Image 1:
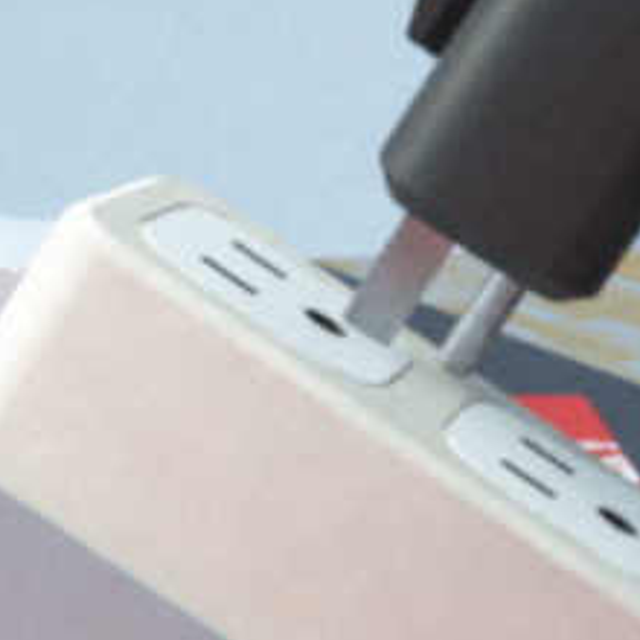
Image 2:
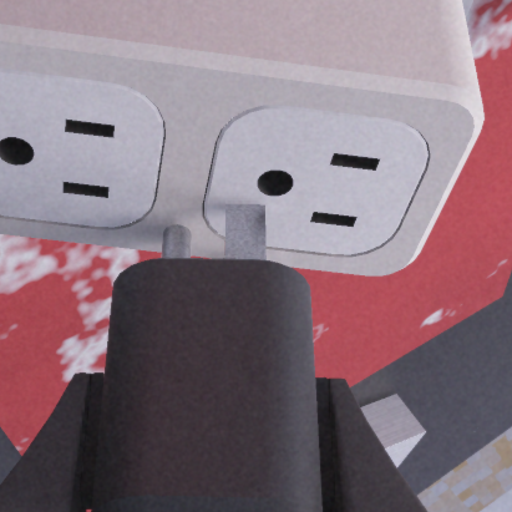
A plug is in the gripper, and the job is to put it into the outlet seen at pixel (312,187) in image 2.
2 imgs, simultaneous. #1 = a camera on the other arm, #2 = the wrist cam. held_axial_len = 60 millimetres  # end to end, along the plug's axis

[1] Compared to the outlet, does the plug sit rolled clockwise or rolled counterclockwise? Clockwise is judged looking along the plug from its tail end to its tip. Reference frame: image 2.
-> Counterclockwise
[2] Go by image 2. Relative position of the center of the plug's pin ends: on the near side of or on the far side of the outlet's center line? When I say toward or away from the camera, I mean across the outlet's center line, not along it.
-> Far side
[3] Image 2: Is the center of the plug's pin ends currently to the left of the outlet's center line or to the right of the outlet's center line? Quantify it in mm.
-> 16.1 mm left
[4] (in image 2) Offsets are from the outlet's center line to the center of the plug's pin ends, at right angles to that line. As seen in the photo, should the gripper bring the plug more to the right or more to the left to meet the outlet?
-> It should bring it more to the right.
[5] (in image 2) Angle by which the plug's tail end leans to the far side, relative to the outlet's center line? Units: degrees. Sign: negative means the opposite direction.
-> -1
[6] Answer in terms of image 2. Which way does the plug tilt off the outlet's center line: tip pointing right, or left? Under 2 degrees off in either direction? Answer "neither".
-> neither
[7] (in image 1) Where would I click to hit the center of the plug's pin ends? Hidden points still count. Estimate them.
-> [408, 342]
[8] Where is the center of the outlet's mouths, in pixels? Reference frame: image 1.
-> [282, 293]
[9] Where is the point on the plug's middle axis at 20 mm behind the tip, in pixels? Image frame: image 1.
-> [499, 204]
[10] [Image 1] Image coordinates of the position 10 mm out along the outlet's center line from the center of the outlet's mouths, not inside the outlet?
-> [328, 221]
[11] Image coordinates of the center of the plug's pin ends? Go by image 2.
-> [212, 233]
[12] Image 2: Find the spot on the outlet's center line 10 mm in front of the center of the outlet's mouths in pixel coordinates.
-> [314, 235]
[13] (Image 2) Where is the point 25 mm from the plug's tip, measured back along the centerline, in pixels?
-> [210, 353]
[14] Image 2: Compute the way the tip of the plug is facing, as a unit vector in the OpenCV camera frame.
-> [0.03, -0.83, 0.56]
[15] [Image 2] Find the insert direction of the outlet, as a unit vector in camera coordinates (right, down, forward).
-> [0.03, -0.84, 0.55]
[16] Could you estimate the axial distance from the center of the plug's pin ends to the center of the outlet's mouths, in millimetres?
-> 0.3
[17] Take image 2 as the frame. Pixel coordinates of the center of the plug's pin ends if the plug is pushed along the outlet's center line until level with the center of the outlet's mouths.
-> [212, 231]
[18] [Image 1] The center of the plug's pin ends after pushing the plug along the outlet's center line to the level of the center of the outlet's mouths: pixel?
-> [406, 344]
